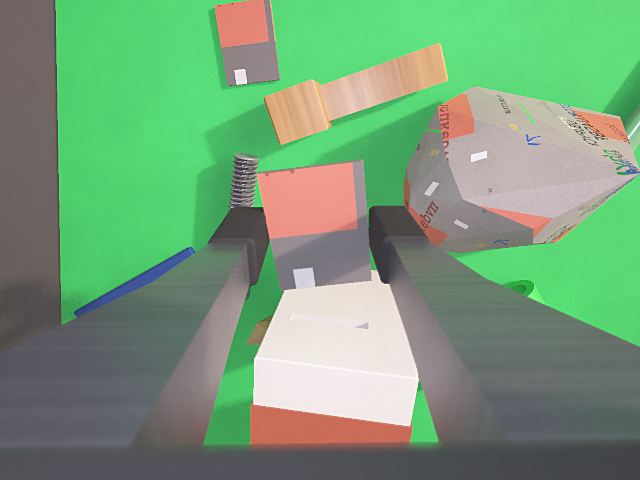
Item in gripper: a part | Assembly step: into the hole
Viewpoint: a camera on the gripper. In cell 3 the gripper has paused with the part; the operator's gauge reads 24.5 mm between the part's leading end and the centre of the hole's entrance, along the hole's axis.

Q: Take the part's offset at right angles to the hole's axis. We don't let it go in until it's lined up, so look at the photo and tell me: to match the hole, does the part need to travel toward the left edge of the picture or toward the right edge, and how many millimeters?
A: Toward the right edge, 2 mm
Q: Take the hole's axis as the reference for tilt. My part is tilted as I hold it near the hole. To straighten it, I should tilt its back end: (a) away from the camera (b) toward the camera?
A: a
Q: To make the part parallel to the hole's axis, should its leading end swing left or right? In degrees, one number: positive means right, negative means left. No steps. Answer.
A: -10
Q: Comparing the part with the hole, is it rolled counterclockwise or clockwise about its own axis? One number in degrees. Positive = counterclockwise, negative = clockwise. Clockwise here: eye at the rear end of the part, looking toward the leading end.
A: 7
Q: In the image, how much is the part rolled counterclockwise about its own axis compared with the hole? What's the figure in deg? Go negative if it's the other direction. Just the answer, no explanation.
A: 7
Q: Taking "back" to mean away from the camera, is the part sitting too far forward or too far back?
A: too far forward
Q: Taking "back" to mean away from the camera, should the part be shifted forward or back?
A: back
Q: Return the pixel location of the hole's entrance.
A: [329, 320]
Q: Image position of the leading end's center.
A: [325, 283]
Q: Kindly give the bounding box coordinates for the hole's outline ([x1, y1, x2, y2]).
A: [290, 313, 368, 329]
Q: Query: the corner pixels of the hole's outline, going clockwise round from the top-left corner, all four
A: [292, 313], [368, 322], [368, 329], [290, 319]
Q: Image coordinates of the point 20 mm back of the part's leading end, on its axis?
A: [316, 215]
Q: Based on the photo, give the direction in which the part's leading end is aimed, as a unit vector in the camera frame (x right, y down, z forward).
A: [0.12, 0.88, 0.46]
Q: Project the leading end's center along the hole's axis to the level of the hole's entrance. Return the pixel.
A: [319, 361]
